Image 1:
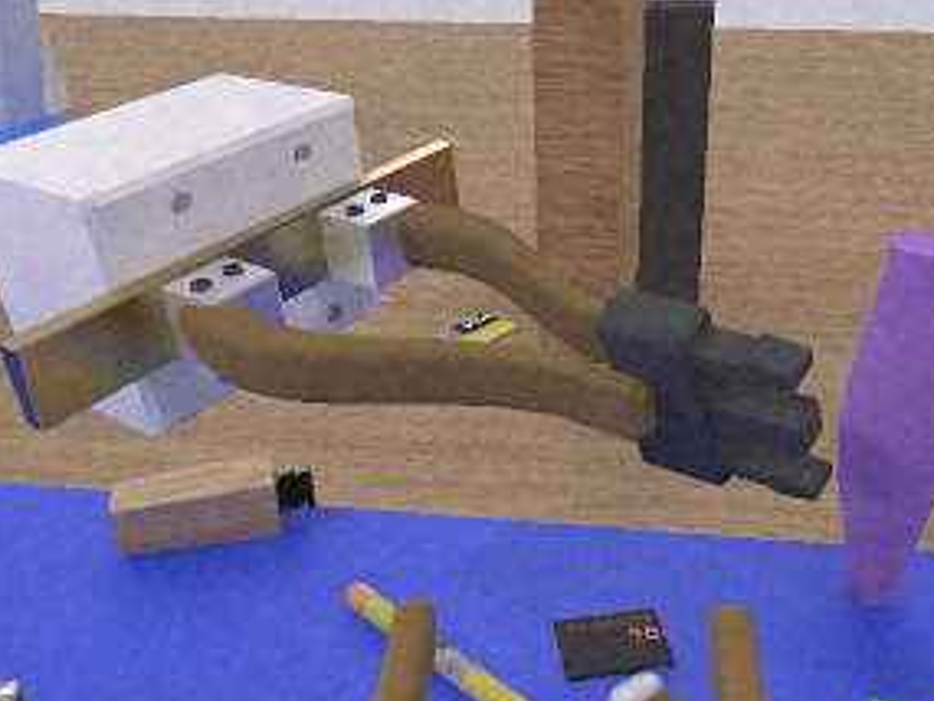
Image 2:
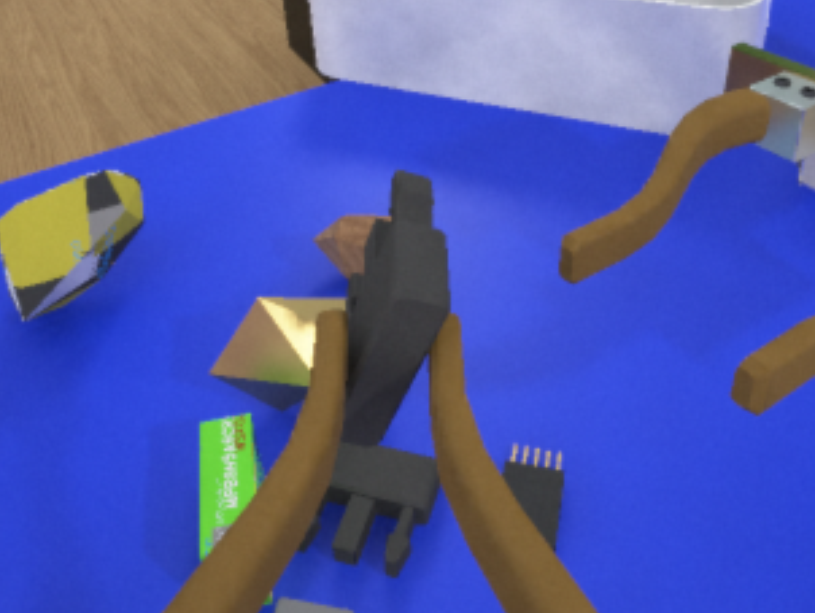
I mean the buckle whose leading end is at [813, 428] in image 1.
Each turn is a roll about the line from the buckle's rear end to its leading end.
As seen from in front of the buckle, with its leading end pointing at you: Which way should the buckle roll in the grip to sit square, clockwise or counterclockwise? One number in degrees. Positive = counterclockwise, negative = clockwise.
-17.7
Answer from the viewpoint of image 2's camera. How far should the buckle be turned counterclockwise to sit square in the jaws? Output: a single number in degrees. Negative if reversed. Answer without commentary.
17.7
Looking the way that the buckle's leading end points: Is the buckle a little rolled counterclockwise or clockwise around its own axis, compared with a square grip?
clockwise
